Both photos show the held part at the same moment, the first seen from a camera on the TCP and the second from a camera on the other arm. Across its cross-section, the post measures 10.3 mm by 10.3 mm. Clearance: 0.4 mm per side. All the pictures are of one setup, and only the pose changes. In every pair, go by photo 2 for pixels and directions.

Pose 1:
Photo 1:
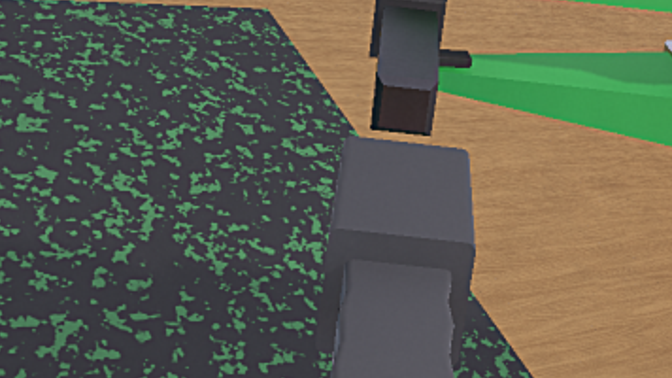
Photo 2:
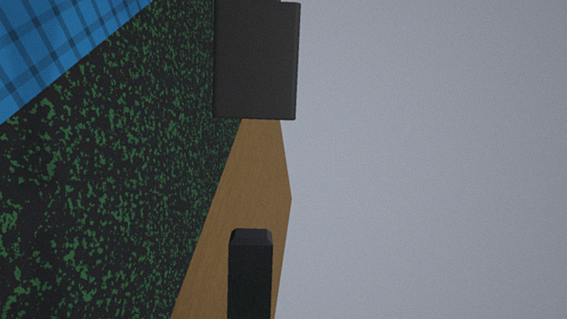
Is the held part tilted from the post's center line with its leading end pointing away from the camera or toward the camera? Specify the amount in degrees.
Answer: 0 degrees
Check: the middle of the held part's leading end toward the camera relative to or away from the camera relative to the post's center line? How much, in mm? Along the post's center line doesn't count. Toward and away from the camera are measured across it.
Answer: 0.0 mm
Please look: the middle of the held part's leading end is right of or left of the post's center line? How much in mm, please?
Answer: 0.0 mm
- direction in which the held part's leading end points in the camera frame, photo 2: [-0.04, 0.99, 0.14]

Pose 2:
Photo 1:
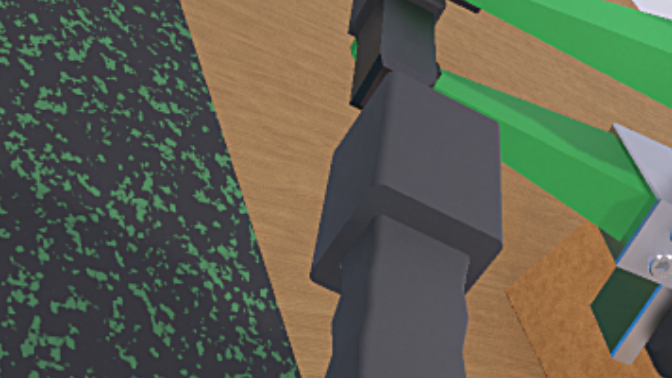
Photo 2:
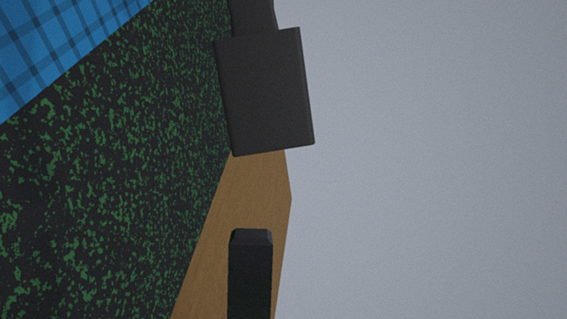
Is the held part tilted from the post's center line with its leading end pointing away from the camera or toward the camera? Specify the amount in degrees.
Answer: 3 degrees away
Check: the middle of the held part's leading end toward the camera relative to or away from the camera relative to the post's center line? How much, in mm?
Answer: 1.6 mm toward
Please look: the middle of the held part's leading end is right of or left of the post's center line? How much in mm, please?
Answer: 4.4 mm right
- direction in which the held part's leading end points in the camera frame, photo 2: [0.16, 0.97, 0.19]

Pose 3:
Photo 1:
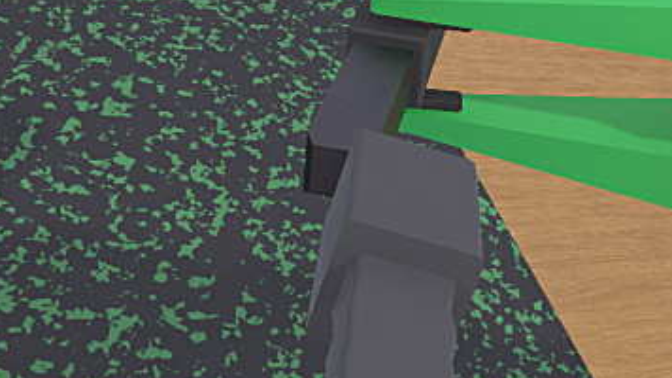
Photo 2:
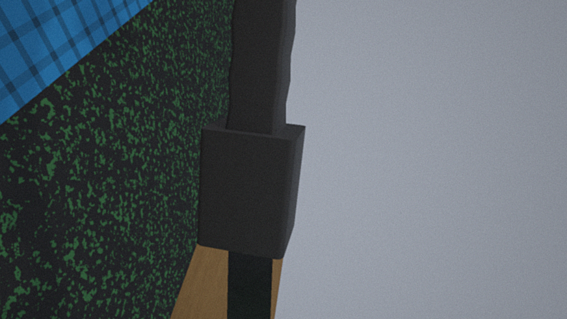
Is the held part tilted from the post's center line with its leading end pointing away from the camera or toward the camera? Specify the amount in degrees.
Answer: 9 degrees away
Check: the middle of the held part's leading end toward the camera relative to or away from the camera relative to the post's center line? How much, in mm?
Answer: 9.7 mm toward
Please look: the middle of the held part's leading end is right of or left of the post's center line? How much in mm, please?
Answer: 0.5 mm left
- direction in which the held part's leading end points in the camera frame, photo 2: [-0.09, 0.95, 0.29]

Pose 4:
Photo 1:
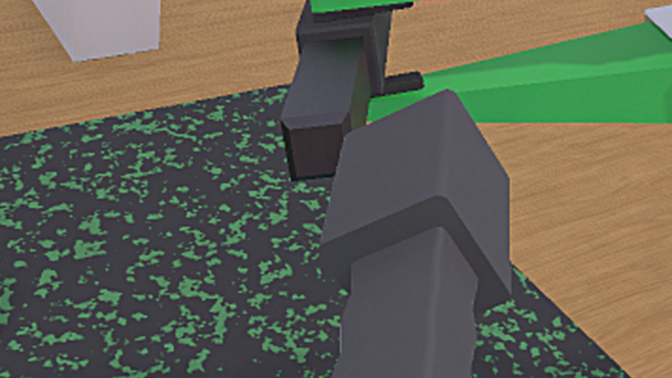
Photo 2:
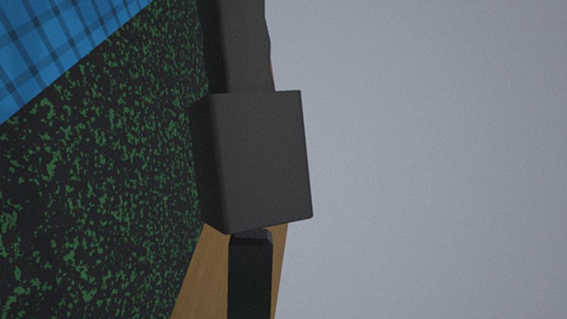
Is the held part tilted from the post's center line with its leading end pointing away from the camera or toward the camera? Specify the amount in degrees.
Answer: 4 degrees toward
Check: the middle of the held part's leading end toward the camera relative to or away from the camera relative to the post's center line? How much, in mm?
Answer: 16.2 mm toward
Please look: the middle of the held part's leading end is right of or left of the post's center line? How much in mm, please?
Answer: 0.6 mm right
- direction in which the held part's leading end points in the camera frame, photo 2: [0.11, 0.99, 0.08]

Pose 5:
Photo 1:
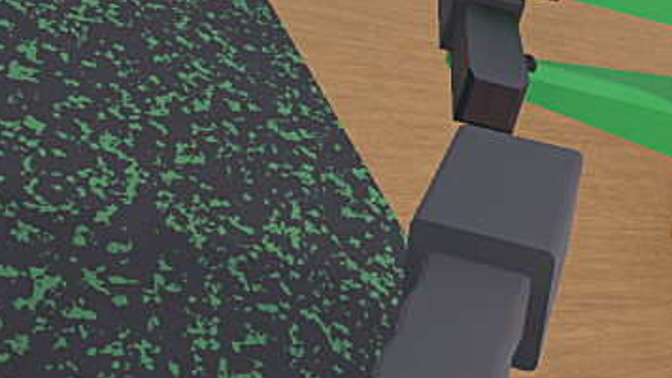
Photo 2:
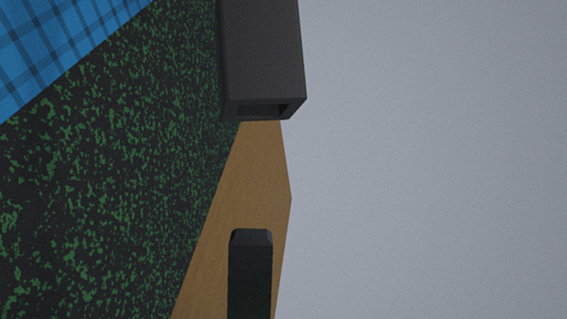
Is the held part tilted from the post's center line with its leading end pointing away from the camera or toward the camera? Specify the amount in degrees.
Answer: 14 degrees toward
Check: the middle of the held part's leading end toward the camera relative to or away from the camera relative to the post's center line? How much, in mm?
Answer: 1.1 mm toward
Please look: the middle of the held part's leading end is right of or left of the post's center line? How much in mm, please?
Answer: 1.4 mm right
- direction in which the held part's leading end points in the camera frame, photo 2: [0.08, 0.99, -0.10]

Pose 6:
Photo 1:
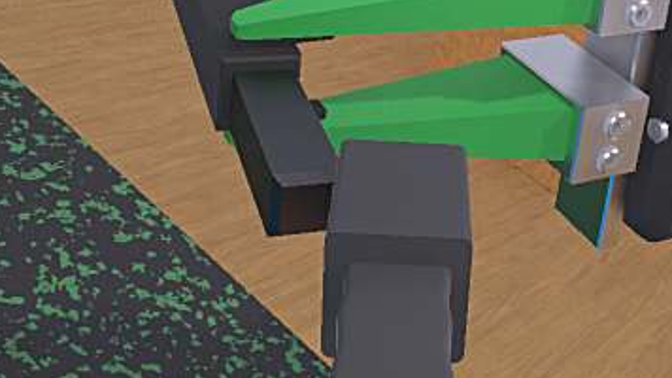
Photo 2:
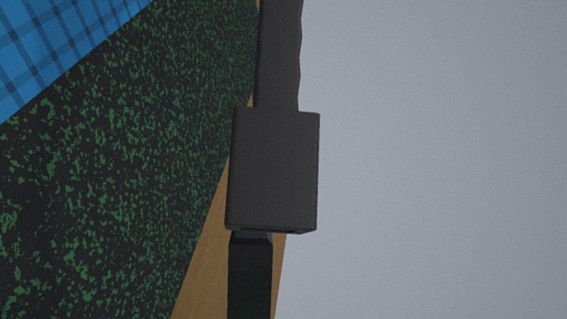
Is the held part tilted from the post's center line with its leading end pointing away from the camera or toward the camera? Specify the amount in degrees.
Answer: 20 degrees toward
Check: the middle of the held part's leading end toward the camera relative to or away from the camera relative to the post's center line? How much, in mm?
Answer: 12.1 mm toward
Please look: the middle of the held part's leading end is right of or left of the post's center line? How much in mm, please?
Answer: 3.5 mm right
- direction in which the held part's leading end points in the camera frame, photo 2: [-0.06, 0.98, -0.20]
